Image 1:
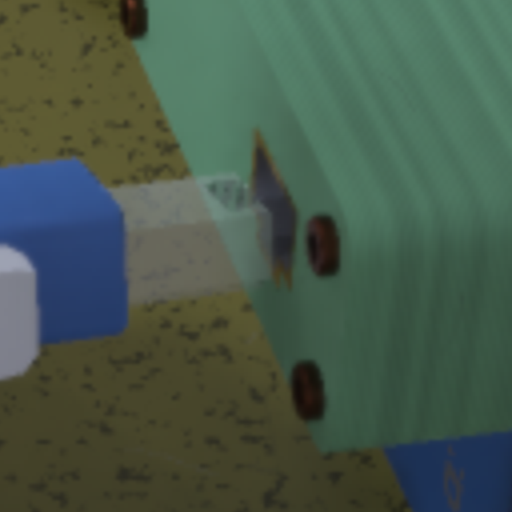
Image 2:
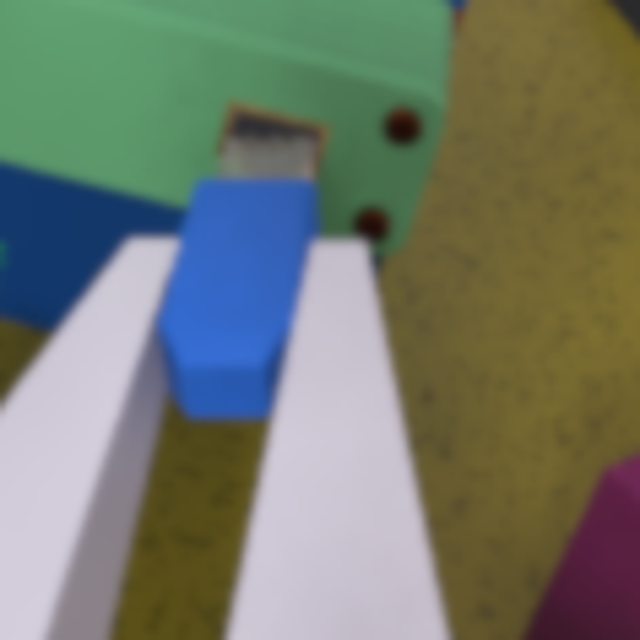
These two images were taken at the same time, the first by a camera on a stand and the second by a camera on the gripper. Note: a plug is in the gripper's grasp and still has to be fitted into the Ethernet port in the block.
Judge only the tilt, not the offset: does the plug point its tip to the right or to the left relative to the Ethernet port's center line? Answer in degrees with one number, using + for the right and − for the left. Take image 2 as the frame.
-2

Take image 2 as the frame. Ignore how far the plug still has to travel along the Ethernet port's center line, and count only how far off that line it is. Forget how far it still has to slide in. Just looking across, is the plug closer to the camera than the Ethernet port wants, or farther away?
farther away

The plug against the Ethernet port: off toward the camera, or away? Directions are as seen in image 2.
away

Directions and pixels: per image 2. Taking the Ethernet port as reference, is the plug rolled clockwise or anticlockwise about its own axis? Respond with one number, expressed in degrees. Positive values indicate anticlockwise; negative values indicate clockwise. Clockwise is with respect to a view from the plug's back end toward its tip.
+17

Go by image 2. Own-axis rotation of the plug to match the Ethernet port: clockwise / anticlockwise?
clockwise
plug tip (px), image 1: (255, 224)
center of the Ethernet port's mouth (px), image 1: (273, 207)
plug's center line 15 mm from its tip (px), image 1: (103, 244)
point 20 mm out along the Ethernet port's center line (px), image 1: (69, 230)
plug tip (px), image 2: (270, 157)
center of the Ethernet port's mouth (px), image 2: (272, 141)
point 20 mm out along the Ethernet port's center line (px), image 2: (251, 221)
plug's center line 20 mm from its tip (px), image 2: (253, 240)
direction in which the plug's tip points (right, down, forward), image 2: [-0.02, -0.60, 0.80]
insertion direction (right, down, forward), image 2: [0.01, -0.59, 0.80]
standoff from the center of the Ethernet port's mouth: 1.7 mm
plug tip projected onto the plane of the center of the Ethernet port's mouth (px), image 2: (272, 151)
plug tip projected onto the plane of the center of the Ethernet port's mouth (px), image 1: (272, 222)
